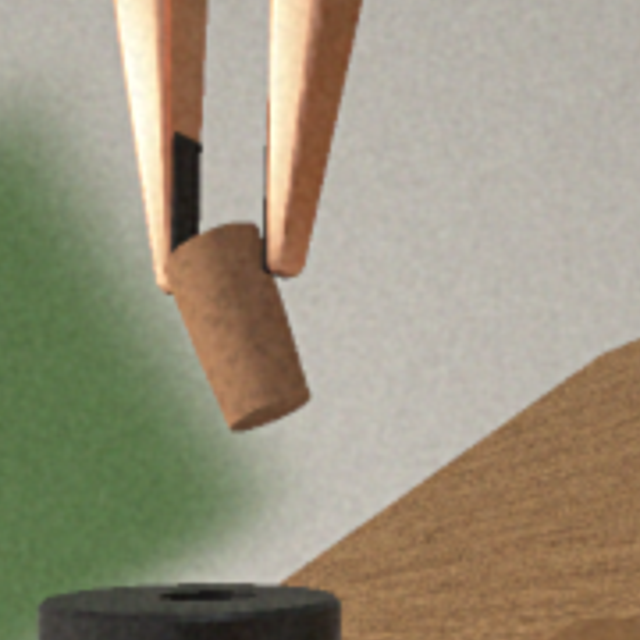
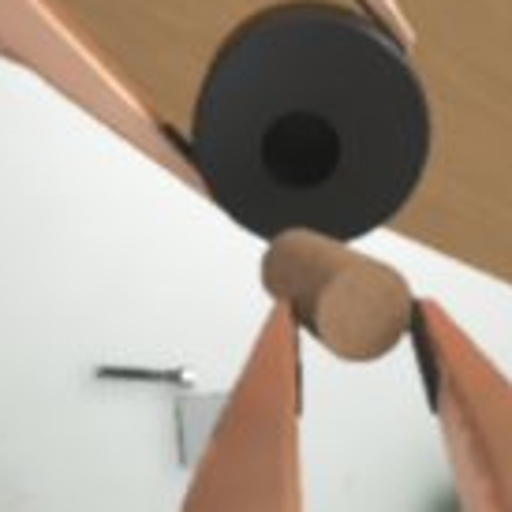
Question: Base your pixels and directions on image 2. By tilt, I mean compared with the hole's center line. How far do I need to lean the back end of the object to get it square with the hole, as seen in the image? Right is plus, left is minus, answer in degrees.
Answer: -21°
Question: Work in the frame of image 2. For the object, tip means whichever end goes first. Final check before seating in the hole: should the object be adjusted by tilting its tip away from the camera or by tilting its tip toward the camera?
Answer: It should be adjusted by tilting its tip 3° toward the camera.
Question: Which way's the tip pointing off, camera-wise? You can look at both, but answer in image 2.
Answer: Away from the camera.
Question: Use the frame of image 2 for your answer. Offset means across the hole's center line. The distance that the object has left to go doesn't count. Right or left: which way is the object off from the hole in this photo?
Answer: It's off to the left.
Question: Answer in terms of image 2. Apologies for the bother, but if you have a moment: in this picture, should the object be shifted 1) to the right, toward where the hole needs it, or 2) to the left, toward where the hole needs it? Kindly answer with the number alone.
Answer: 1
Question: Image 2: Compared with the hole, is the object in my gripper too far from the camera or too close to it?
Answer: It's too far from the camera.
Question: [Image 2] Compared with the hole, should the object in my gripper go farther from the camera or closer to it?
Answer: It should go closer to the camera.
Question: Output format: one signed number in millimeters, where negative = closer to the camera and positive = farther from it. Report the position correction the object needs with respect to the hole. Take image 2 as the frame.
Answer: -14.7
